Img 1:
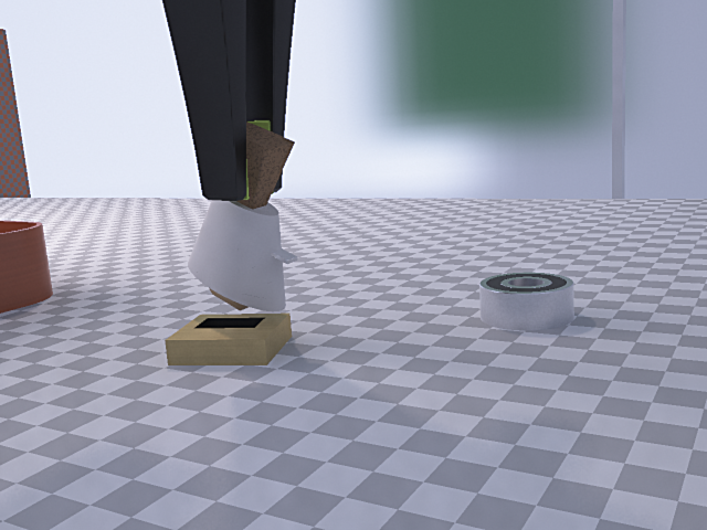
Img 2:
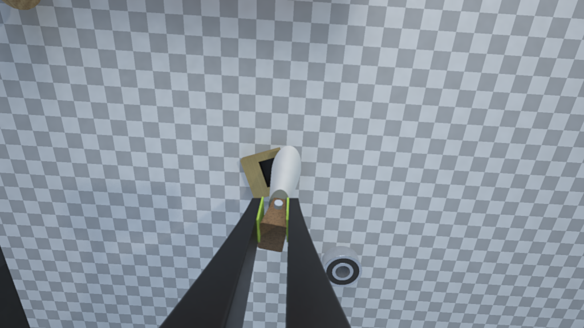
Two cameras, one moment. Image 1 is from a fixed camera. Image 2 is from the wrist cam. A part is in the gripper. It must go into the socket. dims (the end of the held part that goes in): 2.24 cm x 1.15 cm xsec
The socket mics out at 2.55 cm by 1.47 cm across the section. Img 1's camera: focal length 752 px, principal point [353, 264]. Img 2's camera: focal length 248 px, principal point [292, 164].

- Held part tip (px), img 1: [233, 299]
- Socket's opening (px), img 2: [270, 172]
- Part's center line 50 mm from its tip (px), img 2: [277, 209]
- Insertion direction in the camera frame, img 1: [0.06, 0.98, 0.20]
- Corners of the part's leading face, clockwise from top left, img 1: [212, 294], [226, 288], [254, 305], [240, 311]

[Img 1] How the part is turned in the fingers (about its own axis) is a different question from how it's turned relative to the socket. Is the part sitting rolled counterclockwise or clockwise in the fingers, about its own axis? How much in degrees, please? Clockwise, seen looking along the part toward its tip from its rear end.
Clockwise, 8 degrees
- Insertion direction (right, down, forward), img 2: [0.01, -0.31, 0.95]
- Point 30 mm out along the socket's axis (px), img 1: [222, 250]
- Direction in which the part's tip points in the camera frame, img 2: [0.12, -0.61, 0.79]

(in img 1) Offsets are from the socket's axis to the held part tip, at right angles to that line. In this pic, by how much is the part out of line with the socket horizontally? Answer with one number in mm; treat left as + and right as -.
-2.3 mm
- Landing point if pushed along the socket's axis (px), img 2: [287, 163]

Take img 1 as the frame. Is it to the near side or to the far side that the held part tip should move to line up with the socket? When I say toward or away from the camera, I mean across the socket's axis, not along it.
Near side

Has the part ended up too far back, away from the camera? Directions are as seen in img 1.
Yes
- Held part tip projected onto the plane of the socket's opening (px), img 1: [234, 311]

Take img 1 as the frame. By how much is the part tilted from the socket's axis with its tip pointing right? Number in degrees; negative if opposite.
-12
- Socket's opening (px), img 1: [230, 322]

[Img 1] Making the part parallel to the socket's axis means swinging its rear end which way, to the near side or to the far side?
Far side
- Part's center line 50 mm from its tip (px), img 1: [248, 190]

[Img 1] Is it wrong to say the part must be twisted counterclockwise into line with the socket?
No

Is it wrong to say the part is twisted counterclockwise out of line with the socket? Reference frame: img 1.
Yes
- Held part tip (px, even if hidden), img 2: [287, 165]

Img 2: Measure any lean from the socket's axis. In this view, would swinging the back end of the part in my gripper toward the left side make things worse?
Yes

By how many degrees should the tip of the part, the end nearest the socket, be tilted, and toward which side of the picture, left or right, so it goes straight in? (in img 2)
3° to the left

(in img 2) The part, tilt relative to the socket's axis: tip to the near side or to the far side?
Near side
